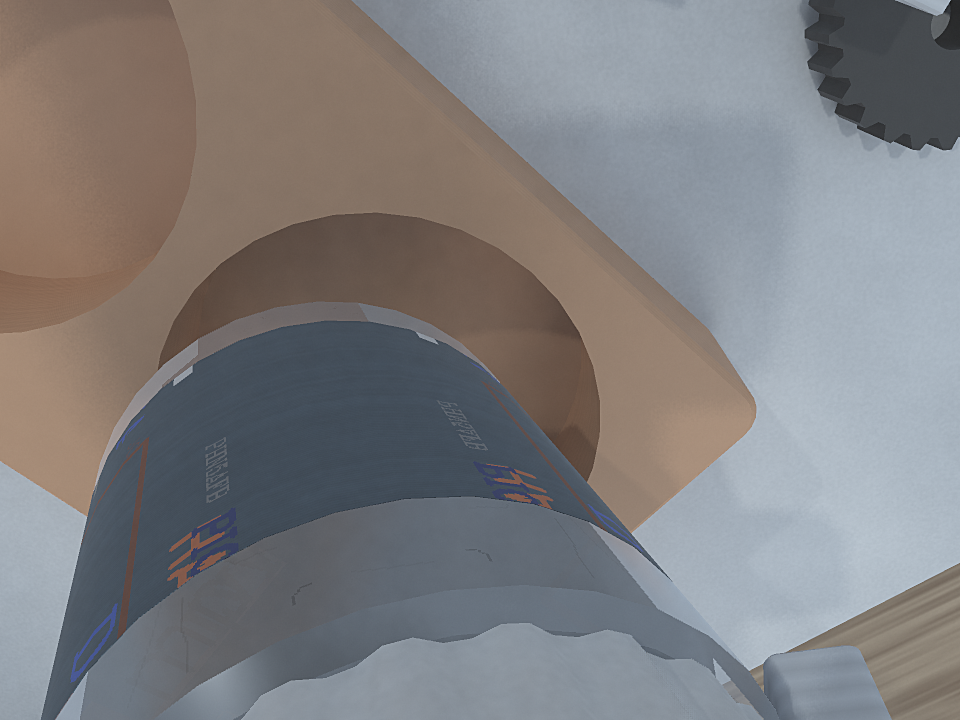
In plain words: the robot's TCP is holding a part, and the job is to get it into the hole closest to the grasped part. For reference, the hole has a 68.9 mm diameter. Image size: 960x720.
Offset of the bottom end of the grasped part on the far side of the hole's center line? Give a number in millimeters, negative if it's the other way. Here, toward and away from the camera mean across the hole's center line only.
8.0

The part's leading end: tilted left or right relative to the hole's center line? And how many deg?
14° left

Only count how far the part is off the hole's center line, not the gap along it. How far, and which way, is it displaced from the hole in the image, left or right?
5.8 mm left

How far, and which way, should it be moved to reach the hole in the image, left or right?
5.8 mm right

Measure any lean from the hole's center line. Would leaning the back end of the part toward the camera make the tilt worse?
Yes

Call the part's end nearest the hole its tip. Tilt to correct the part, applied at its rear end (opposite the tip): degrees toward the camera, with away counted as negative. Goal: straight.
-8°

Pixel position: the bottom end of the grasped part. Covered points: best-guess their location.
(323, 501)

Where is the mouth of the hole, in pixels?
(379, 429)

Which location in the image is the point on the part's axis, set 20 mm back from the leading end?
(343, 575)

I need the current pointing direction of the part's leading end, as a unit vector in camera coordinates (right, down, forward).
[-0.28, -0.33, 0.90]

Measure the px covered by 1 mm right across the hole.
6.5

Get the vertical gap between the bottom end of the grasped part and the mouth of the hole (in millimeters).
10.4

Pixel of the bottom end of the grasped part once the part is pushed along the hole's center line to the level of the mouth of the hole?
(333, 464)
